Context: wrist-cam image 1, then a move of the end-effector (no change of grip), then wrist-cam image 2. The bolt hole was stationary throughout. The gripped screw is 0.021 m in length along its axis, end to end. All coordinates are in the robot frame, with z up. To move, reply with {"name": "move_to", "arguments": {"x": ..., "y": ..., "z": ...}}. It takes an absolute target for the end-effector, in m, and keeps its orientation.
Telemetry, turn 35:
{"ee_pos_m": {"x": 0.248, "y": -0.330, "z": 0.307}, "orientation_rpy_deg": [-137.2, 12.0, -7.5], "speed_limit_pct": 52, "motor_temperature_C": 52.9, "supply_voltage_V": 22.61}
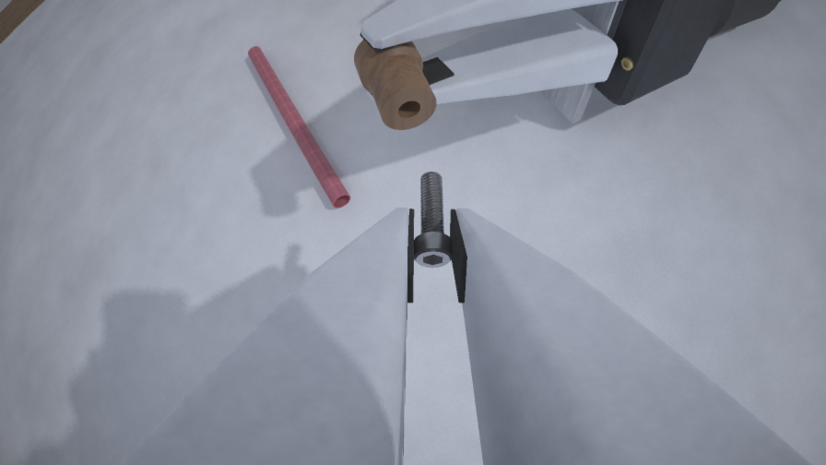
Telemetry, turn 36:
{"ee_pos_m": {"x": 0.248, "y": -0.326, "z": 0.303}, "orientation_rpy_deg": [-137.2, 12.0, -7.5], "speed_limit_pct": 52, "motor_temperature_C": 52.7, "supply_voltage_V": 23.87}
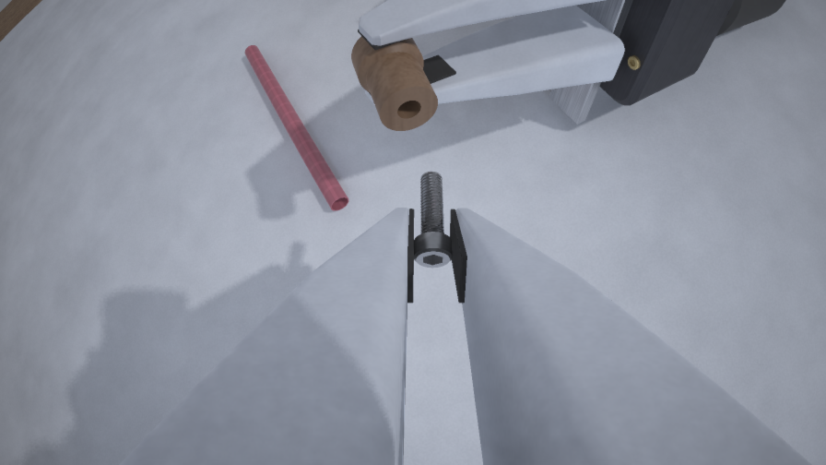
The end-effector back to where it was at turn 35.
{"name": "move_to", "arguments": {"x": 0.248, "y": -0.330, "z": 0.307}}
